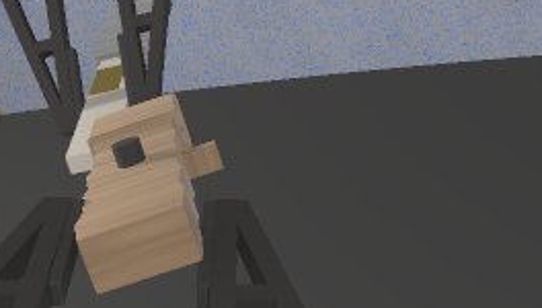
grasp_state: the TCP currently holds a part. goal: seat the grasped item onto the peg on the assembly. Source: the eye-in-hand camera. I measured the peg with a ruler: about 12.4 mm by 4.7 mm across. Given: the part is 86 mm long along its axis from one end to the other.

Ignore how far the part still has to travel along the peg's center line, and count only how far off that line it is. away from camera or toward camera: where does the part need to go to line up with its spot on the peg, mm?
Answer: away from camera, 13.2 mm

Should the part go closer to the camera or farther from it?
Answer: Farther

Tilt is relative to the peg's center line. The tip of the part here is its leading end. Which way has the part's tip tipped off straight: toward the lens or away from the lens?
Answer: Away from the lens, by 16°.

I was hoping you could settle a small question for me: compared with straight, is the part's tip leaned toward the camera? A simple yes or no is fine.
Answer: No

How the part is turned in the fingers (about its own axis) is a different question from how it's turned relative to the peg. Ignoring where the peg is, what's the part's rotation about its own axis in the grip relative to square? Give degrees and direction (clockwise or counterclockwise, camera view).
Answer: 18° counterclockwise

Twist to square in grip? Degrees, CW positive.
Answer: +18°

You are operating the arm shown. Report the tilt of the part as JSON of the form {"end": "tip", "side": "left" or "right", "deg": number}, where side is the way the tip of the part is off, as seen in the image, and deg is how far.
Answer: {"end": "tip", "side": "left", "deg": 2}
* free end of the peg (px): (92, 160)
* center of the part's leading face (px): (141, 130)
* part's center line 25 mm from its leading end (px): (141, 154)
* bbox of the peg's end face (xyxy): [65, 146, 119, 174]
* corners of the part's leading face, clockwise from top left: (91, 119), (174, 91), (191, 141), (109, 168)
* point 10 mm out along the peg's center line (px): (86, 181)
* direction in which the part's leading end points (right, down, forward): [-0.11, -0.31, 0.95]
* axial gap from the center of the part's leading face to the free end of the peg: 3.5 mm
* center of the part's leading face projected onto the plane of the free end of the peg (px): (143, 123)
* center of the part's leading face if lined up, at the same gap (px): (90, 167)
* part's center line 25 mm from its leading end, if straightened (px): (129, 184)
